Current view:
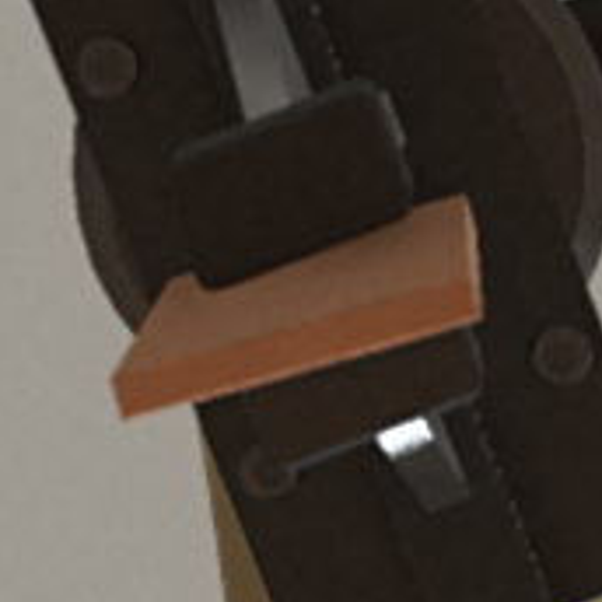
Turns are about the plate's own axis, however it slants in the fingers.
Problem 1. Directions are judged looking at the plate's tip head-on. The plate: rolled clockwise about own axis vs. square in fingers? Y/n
Yes
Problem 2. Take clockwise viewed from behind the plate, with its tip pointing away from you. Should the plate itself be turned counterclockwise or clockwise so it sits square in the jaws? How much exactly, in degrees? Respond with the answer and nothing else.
5.4° clockwise
